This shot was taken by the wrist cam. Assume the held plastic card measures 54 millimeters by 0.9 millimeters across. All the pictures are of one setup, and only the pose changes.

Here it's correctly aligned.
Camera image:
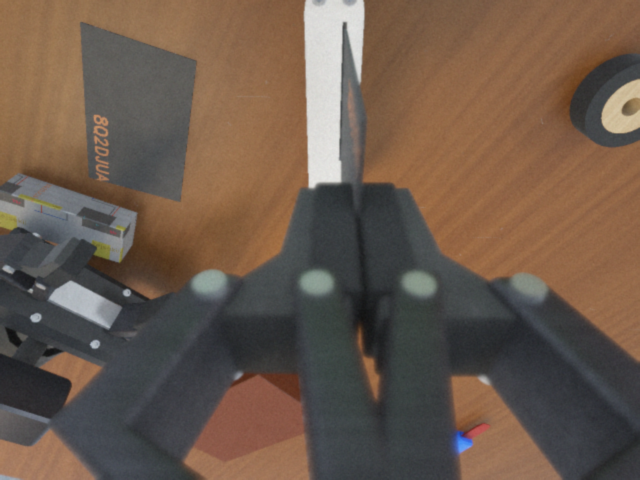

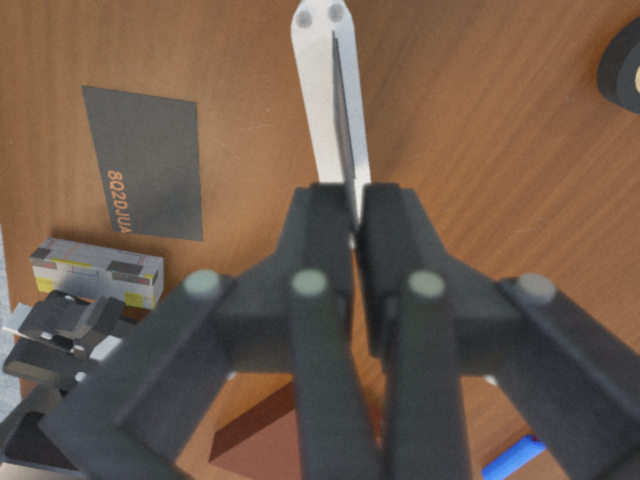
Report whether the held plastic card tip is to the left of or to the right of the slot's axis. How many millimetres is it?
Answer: 0 mm

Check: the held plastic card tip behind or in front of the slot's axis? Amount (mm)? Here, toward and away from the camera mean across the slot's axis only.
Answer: 3 mm in front

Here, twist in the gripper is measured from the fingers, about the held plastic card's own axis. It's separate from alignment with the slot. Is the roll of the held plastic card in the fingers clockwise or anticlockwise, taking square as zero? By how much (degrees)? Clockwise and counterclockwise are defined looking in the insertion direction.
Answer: 9.8 degrees anticlockwise

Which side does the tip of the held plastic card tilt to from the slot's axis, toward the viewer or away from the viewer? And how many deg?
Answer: 0.8 degrees toward

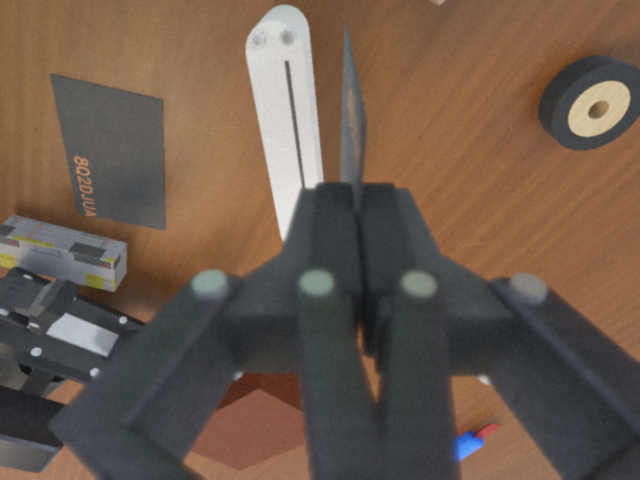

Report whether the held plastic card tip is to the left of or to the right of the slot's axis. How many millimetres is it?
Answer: 18 mm right

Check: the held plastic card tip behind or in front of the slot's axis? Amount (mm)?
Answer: 14 mm in front

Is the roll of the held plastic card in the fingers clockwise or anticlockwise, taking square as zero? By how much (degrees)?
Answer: 0.0 degrees

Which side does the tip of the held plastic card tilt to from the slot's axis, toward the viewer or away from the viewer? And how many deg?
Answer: 0.0 degrees

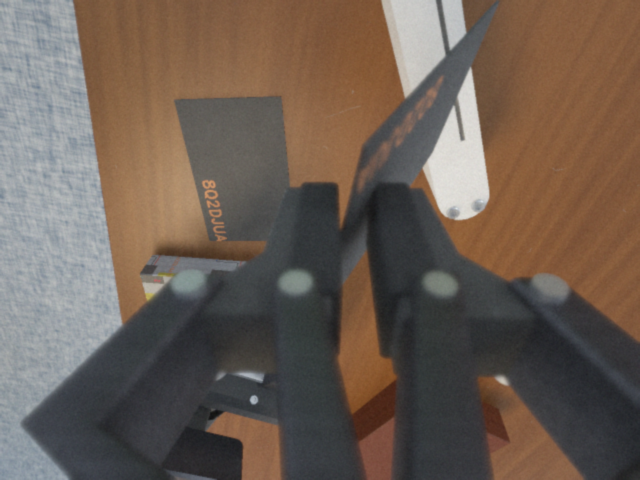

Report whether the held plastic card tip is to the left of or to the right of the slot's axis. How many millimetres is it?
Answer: 1 mm right

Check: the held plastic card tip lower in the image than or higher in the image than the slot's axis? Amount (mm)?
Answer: 4 mm lower

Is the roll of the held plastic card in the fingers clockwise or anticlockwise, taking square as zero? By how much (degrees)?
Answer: 8.7 degrees clockwise

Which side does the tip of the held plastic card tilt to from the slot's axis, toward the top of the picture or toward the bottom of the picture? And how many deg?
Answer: 10.6 degrees up

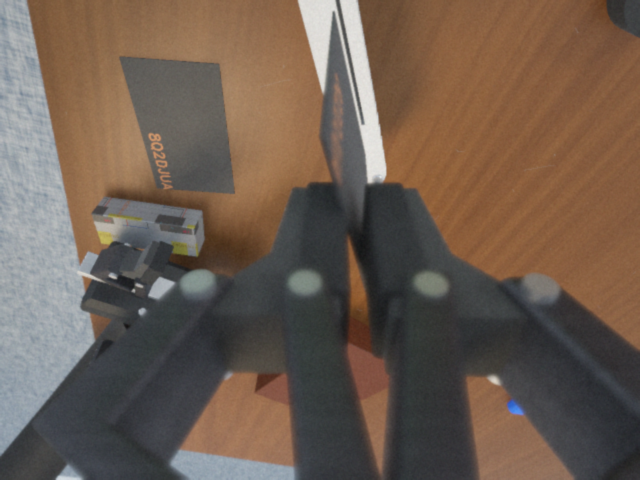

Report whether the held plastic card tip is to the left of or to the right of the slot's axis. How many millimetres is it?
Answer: 0 mm

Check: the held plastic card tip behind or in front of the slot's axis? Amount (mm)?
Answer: 0 mm

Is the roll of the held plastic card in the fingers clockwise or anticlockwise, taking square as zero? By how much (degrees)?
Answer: 14.9 degrees anticlockwise

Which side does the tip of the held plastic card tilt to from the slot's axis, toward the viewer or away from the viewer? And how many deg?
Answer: 0.0 degrees
